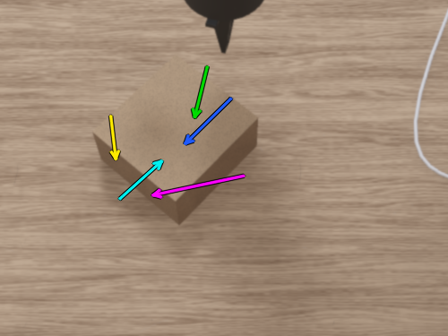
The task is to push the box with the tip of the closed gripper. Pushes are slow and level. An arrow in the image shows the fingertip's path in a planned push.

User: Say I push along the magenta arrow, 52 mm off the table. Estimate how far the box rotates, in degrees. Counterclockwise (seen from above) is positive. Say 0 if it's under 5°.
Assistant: -21
